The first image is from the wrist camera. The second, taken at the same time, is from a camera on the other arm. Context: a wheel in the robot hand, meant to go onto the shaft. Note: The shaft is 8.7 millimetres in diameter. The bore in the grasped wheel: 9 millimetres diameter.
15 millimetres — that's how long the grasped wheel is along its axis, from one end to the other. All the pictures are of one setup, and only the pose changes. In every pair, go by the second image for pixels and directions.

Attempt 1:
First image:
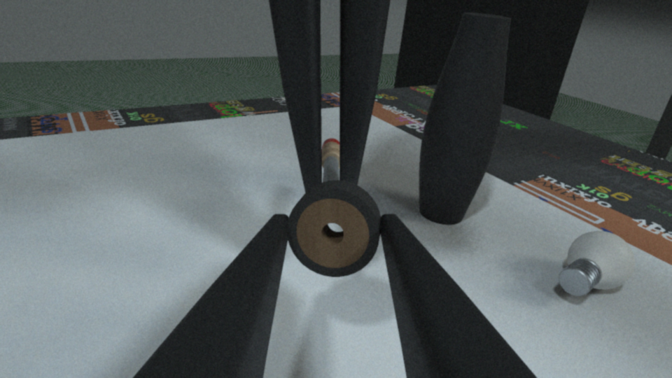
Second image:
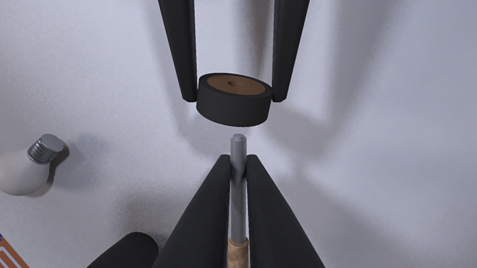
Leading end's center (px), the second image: (231, 111)
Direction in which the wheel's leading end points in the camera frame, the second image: [-0.16, 0.88, 0.44]

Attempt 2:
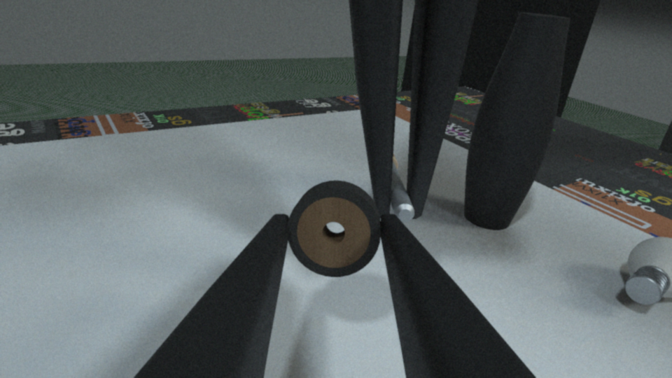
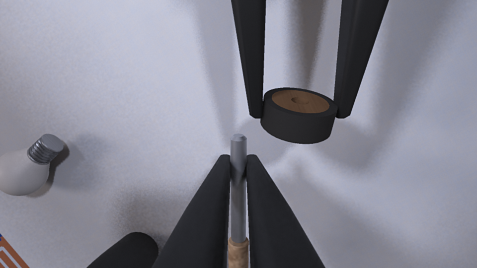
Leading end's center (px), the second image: (294, 126)
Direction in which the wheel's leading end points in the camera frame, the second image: [-0.09, 0.87, 0.49]

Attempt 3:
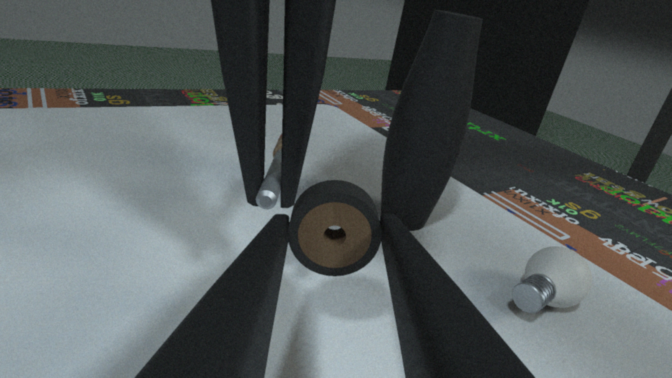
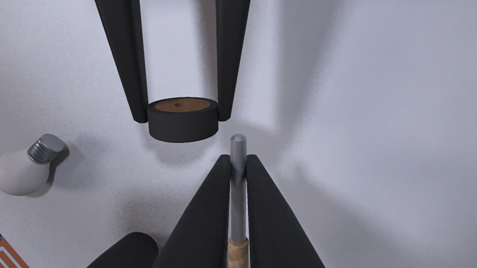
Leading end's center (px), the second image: (184, 131)
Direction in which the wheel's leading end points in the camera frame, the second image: [0.00, 0.94, 0.34]

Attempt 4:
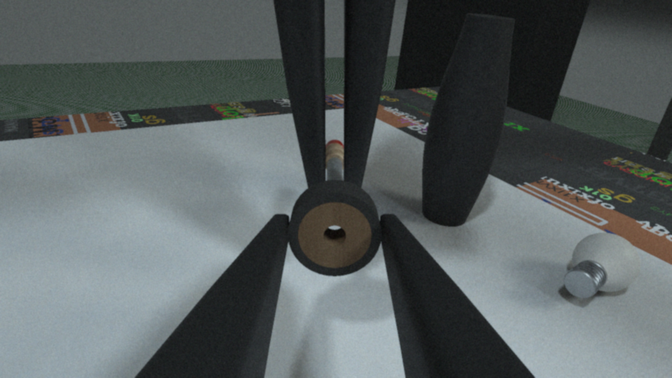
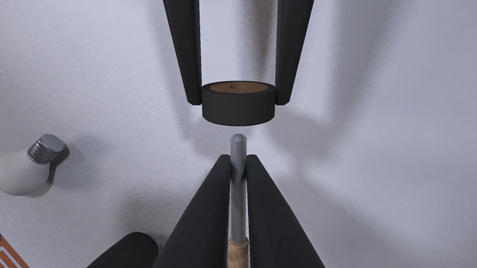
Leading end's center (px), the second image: (238, 115)
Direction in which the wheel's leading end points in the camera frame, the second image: [0.00, 0.94, 0.34]
